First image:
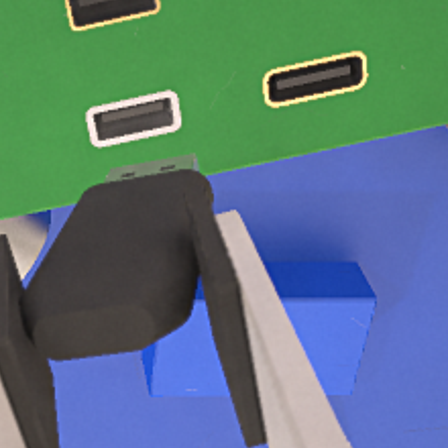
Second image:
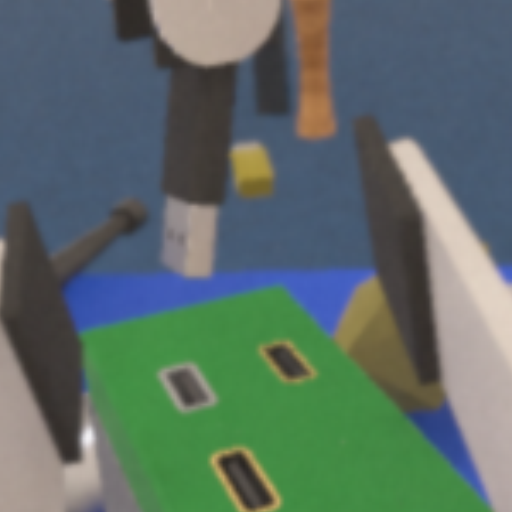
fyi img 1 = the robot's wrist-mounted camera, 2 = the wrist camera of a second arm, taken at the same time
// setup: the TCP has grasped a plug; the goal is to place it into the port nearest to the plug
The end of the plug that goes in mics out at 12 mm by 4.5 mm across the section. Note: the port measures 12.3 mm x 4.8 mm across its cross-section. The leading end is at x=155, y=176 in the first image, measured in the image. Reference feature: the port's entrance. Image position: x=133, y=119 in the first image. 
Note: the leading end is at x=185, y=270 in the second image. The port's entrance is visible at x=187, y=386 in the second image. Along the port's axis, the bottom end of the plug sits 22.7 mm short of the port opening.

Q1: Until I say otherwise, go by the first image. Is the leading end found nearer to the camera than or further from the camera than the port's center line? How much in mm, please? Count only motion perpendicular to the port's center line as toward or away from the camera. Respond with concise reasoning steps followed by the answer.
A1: The first image: leading end at x=155, y=176, port at x=133, y=119
The second image: leading end at x=185, y=270, port at x=187, y=386
Let g be the gap along the axis, d the offset away from the first image's camera, and s the offset to the right in the first image
s ≈ 0.7 mm
In the first image it looks 8.2 mm out along the axis: 0.43 g + 0.9 d = 8.2
In the second image it looks 19.0 mm out along the axis: 0.84 g - 0.18 d - 0.51 s = 19.0
Solving: g = 22.7 mm, d = -1.7 mm
Answer: 1.7 mm nearer
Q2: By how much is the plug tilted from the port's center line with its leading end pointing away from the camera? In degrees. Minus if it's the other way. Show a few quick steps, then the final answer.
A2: Leading end at x=155, y=176
50 mm back along its center line: x=97, y=322
If it were straight, that would be at x=226, y=418
The difference has a component of 109.4 px nearer to the camera
At about 8.17 px/mm, that's 109.4 / 8.17 = 13.4 mm
Its tail end leans asin(13.4 / 50) = 16° that way, so its leading end points further from the camera
Answer: 16
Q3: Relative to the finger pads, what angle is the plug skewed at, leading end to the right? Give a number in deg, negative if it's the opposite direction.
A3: 11
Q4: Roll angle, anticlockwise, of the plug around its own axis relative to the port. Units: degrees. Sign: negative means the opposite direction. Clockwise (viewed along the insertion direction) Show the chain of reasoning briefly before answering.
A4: Across its leading end, its midline runs from x=113, y=183 to x=199, y=168
Matched to the port, that would run from x=112, y=182 to x=199, y=170
So it's rolled about 2° anticlockwise
Answer: 2
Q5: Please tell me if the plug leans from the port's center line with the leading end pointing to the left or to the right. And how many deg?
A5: 10 degrees right
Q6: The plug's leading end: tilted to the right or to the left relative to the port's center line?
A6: right
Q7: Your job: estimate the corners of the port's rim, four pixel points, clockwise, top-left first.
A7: x=92, y=113, x=170, y=96, x=174, y=124, x=98, y=141
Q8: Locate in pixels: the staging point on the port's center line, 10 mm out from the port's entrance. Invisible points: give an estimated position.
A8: x=142, y=147
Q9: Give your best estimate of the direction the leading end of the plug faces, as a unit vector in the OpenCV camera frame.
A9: [0.19, -0.39, 0.90]
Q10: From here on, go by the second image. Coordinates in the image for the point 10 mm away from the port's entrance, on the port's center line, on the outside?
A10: x=181, y=337
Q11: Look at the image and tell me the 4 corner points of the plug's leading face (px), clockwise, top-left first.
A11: x=161, y=263, x=185, y=263, x=211, y=278, x=185, y=278
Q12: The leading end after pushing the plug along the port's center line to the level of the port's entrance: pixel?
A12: x=197, y=385
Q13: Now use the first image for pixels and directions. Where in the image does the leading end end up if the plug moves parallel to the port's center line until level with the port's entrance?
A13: x=135, y=107
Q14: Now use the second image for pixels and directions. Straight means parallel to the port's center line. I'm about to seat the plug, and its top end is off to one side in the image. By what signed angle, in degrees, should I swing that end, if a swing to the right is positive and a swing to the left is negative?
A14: -11°
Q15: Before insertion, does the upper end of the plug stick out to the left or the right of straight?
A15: right
